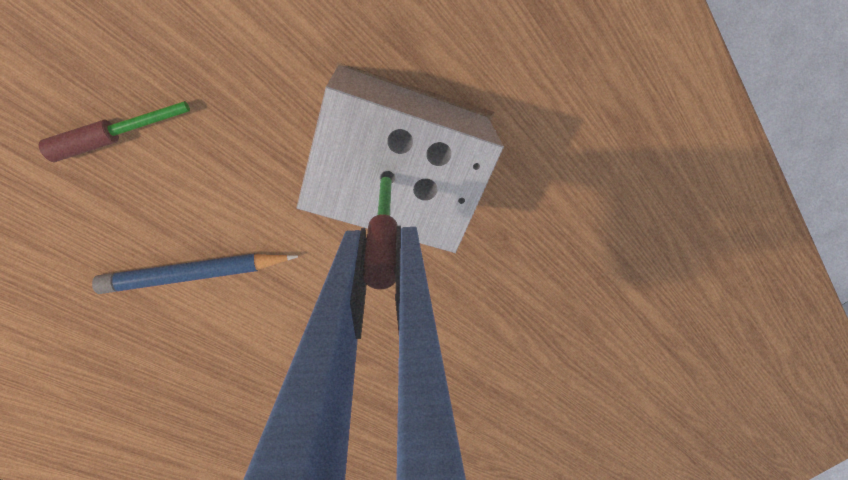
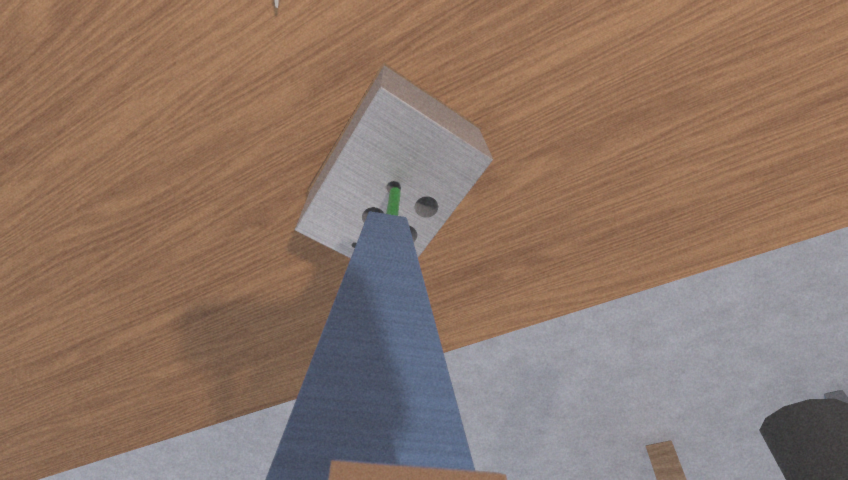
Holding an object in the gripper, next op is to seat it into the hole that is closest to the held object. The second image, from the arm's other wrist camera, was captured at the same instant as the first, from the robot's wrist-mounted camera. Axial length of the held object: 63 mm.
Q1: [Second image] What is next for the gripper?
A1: Swing the object's back end 3° right, pivoting on its tip. Move the object 0.6 mm left. Then slide it straight in.
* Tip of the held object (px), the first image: [385, 181]
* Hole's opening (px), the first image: [387, 178]
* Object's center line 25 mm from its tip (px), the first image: [384, 212]
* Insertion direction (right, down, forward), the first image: [-0.04, -0.51, 0.86]
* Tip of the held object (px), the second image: [395, 192]
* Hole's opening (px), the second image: [393, 188]
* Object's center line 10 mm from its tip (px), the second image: [393, 202]
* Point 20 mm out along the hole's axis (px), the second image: [393, 209]
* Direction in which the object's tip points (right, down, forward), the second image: [0.00, -0.50, 0.87]
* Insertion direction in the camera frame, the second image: [-0.04, -0.51, 0.86]
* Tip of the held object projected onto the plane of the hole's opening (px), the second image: [395, 187]
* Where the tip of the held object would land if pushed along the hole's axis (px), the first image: [386, 176]
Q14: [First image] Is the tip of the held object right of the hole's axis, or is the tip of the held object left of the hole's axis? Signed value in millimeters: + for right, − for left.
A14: -0.7
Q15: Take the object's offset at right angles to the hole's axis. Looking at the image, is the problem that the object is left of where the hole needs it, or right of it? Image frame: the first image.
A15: It's left of it.
